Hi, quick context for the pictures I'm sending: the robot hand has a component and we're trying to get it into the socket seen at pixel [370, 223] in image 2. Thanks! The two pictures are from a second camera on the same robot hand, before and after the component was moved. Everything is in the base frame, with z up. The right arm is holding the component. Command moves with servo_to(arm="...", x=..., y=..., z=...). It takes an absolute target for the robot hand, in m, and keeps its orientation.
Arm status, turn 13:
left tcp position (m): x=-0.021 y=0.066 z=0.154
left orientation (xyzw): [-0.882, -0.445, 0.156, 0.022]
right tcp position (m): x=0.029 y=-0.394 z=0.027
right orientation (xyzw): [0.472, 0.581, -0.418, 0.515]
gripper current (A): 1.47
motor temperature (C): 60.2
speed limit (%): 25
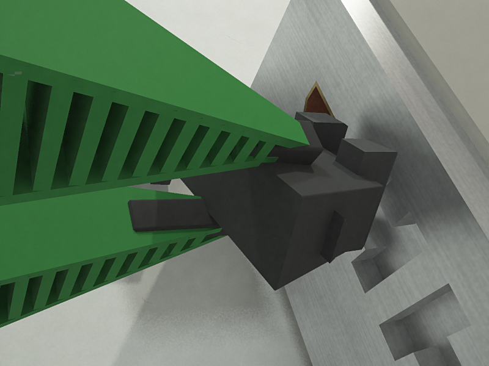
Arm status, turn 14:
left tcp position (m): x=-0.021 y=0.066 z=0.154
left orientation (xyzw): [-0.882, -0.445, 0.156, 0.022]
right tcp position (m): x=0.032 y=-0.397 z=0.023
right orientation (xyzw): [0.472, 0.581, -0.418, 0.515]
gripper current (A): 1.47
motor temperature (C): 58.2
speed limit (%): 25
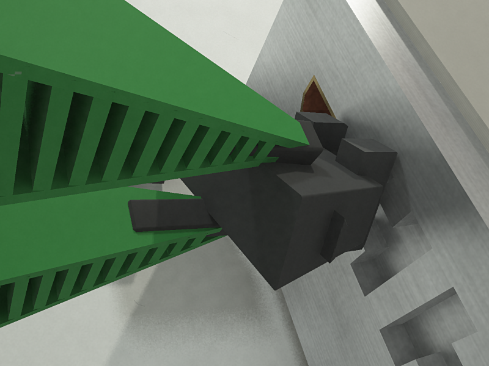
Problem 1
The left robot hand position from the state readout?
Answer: x=-0.021 y=0.066 z=0.154

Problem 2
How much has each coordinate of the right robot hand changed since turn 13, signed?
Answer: x=0.003 y=-0.003 z=-0.004

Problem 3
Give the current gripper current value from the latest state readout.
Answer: 1.47 A
